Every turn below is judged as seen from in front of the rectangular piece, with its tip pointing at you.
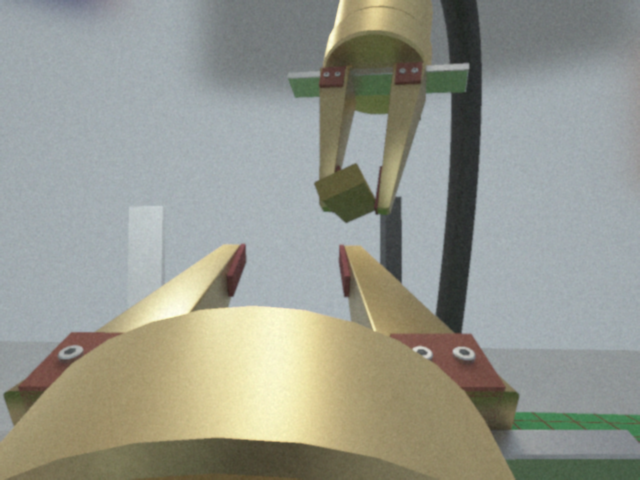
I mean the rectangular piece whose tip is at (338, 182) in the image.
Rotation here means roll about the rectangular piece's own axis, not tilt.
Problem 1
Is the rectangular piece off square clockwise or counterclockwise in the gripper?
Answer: counterclockwise
